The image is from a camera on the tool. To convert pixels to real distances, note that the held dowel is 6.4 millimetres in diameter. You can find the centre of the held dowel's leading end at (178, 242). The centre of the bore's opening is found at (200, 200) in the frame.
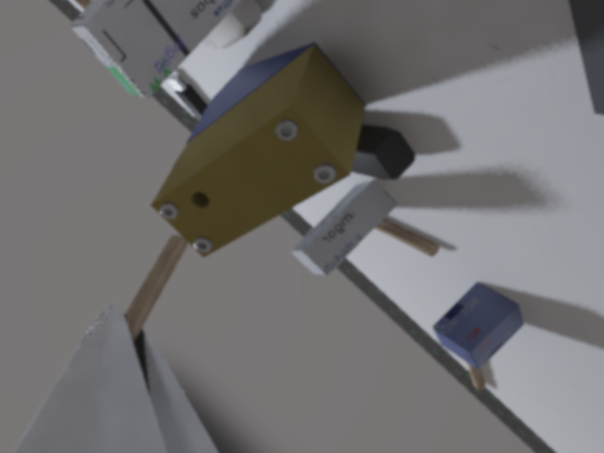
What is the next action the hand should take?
Swing the held dowel's tail end 2.7 deg right and 8.2 deg closer to the camera, pivoting on its tip. Shift the held dowel 2.6 mm farther from the camera. Then guide it straight in.
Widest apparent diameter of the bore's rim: 19 px
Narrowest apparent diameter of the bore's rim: 15 px
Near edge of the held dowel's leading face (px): (181, 236)
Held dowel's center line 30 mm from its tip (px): (138, 311)
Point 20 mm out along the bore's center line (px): (183, 234)
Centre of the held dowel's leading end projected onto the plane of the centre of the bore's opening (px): (202, 195)
